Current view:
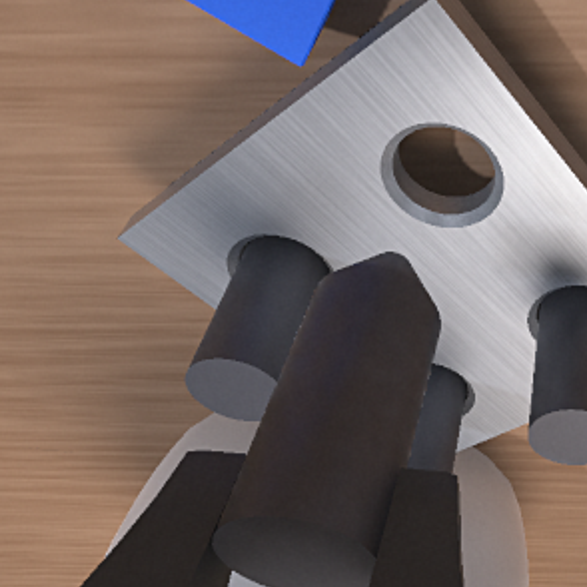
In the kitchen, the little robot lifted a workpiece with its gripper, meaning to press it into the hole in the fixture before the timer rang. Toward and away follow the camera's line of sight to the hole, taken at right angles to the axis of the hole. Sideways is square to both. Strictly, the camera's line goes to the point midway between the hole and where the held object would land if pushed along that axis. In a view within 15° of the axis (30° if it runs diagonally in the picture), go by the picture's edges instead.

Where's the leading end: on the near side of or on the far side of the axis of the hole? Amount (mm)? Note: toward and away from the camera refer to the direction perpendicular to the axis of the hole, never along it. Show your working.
Leading end at [393, 265], hole at [442, 178]
Gap along the axis ≈ 34.6 mm
Pushed straight in, it lands at [429, 138]
Its miss has a component of 34.5 px to the near side
Scale that way ≈ 4.57 px/mm
Offset = 34.5 / 4.57 = 7.5 mm
=> 7.5 mm to the near side
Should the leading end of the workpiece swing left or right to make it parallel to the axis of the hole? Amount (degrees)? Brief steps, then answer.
Leading end at [393, 265]
30 mm back along its center line: [343, 420]
If it were straight, that would be at [349, 421]
The difference has a component of 6.5 px left
At about 8.21 px/mm, that's 6.5 / 8.21 = 0.8 mm
Its rear end leans asin(0.8 / 30) = 2° that way, so its leading end points right
=> 2 degrees left
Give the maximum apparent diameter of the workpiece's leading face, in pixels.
36
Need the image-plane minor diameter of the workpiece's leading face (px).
25
